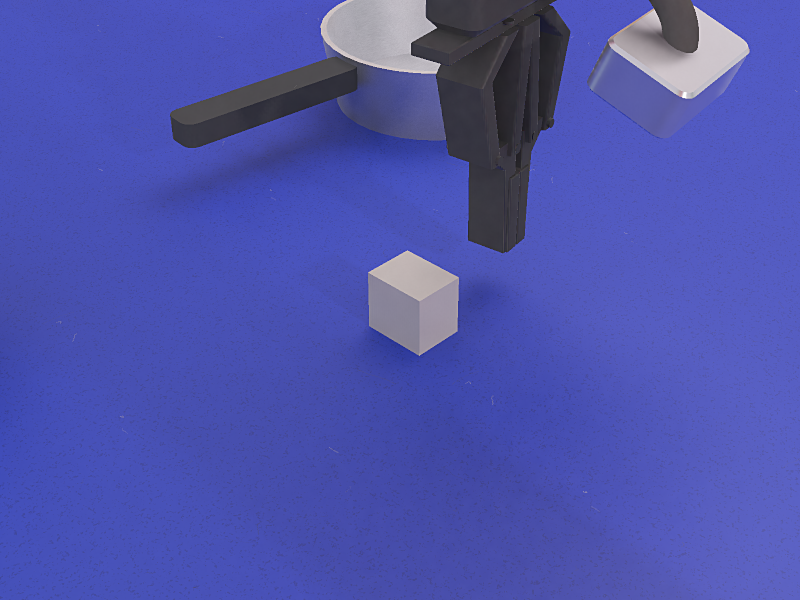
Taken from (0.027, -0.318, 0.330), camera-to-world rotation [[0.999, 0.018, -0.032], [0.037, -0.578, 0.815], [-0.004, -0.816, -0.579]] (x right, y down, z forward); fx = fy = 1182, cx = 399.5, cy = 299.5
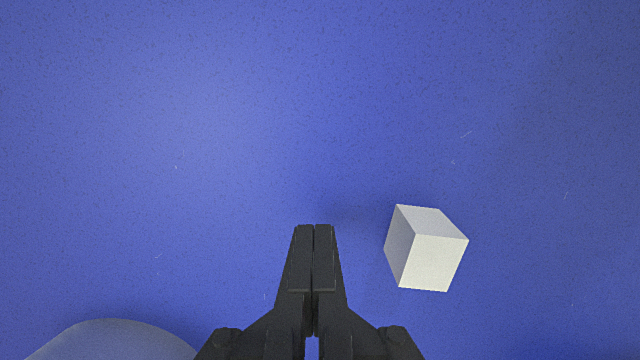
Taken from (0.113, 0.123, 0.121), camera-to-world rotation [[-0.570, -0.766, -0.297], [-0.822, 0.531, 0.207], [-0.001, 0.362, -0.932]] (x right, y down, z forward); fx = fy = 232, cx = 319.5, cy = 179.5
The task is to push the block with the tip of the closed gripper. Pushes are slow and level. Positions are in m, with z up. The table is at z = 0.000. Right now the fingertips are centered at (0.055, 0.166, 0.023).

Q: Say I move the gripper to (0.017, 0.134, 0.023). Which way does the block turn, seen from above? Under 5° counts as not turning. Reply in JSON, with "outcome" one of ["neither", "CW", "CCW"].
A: {"outcome": "CCW"}

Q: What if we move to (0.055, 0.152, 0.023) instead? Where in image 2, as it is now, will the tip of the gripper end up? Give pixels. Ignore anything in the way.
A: (338, 229)

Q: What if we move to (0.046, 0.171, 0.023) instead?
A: (317, 259)
